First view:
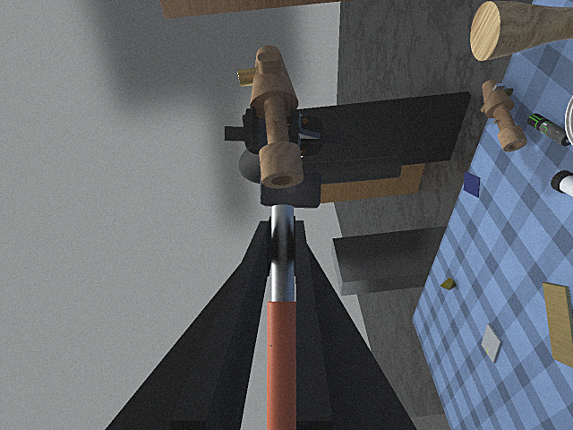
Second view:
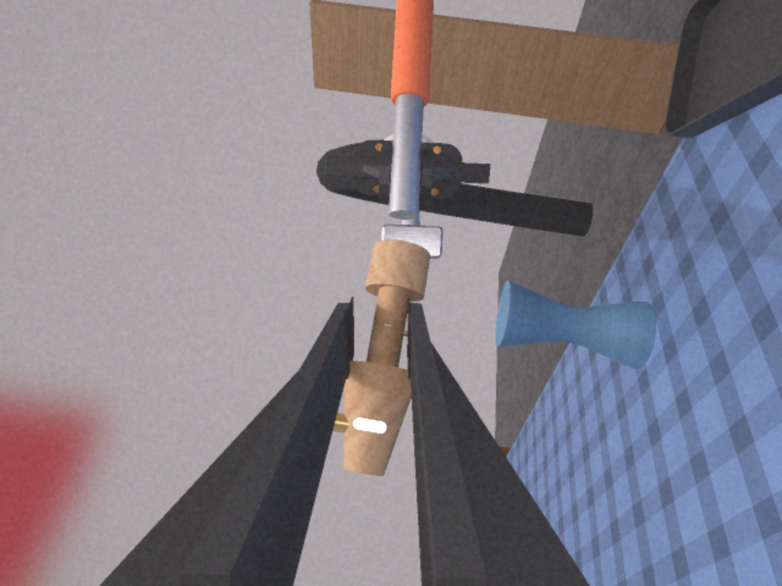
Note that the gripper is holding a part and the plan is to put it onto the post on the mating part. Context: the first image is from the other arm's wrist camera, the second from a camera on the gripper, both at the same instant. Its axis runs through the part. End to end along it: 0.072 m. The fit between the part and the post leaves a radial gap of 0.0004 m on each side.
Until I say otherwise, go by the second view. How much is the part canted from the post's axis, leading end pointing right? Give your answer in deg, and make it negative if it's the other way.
6.2
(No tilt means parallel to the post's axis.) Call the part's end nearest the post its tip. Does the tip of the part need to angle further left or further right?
Further left
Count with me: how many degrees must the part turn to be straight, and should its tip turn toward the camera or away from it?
5.5 degrees, toward the camera.
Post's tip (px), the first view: (282, 207)
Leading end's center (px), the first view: (282, 180)
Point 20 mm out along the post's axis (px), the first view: (282, 165)
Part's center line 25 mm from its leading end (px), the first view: (277, 133)
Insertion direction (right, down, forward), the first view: [0.00, 0.98, -0.20]
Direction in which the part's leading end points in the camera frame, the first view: [0.11, 0.95, -0.29]
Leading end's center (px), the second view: (401, 250)
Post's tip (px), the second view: (403, 215)
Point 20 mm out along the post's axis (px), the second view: (400, 272)
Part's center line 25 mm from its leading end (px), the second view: (389, 322)
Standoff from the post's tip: 13 mm
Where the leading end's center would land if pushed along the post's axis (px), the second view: (403, 215)
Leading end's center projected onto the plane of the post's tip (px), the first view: (283, 206)
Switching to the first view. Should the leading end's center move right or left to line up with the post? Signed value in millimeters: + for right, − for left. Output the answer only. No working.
0
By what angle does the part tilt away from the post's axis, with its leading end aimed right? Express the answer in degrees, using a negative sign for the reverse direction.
6.0
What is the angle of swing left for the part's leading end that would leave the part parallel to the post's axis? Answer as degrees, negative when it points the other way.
6.0
